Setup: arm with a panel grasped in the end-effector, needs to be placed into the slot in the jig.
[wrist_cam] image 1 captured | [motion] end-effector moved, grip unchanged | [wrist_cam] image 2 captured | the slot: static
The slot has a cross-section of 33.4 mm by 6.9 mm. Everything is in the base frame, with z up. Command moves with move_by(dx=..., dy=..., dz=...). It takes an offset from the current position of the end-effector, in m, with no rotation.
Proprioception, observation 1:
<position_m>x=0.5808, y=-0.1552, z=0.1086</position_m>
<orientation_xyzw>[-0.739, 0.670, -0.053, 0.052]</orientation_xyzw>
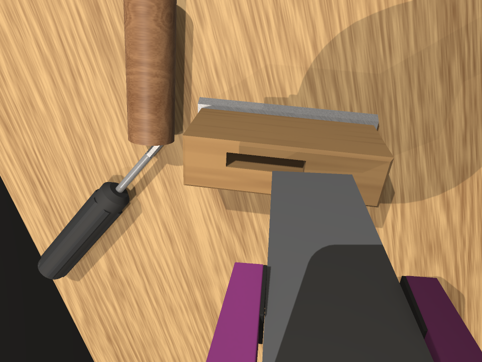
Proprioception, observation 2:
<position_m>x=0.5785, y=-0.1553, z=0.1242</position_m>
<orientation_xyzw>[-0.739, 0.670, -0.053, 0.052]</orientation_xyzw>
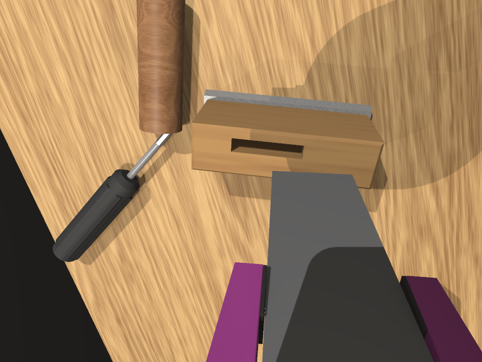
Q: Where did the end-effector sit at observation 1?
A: x=0.5808, y=-0.1552, z=0.1086
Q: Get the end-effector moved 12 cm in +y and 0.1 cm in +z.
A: move_by(dx=0.0000, dy=0.1200, dz=0.0010)
